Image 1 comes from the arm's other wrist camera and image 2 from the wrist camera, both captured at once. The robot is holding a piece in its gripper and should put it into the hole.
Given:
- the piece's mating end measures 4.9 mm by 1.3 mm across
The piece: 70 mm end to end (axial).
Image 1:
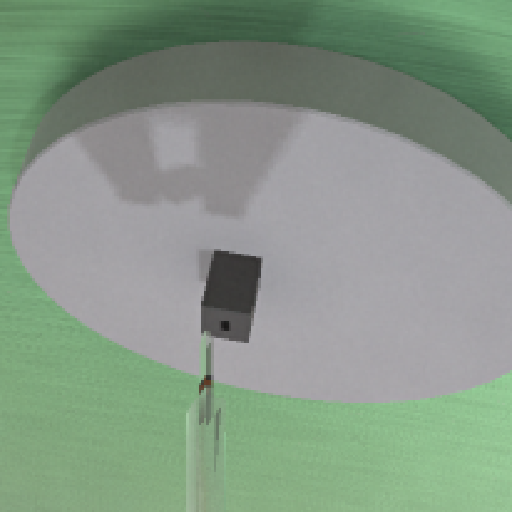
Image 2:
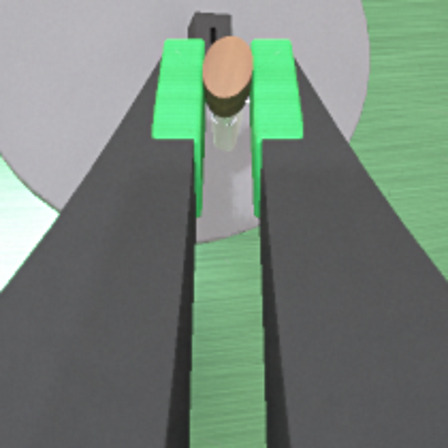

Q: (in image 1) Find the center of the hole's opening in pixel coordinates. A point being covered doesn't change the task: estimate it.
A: [224, 325]
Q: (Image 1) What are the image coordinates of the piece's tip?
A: [205, 333]
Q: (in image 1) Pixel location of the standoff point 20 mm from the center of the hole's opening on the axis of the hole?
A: [208, 401]
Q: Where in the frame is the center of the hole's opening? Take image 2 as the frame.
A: [213, 35]
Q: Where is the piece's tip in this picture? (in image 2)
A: [227, 142]
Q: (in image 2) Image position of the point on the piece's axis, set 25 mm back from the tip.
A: [227, 122]
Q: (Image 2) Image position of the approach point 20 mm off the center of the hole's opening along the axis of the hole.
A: [225, 12]
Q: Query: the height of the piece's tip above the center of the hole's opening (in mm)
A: 21 mm
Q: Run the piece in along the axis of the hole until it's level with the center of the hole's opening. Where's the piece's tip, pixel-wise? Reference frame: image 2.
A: [213, 157]
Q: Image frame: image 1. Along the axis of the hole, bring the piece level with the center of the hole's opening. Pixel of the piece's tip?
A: [226, 240]
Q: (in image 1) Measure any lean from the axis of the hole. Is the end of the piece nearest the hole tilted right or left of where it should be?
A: left
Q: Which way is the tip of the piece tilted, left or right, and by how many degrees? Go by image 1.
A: Left, 11 degrees
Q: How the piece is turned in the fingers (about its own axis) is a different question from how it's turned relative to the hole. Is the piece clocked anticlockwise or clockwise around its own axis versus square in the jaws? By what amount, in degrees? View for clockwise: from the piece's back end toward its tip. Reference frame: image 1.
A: Unclear from this view: somewhere between 35° clockwise and 1° clockwise. A closer look or another angle would help.
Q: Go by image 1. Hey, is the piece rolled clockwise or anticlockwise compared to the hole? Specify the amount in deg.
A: Unclear from this view: somewhere between 31° clockwise and 3° anticlockwise. I'd look again from closer, or from another side.
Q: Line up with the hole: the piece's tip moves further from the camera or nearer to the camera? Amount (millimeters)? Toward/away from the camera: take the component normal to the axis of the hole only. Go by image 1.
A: further, 38 mm
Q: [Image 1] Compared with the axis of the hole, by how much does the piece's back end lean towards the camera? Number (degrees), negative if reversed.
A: 1
